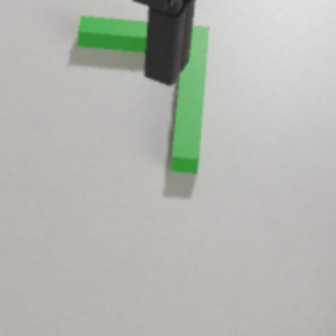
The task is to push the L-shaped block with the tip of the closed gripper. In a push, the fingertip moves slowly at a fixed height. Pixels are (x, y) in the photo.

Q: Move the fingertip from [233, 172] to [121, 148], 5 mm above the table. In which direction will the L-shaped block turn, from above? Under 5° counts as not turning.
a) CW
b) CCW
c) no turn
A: a
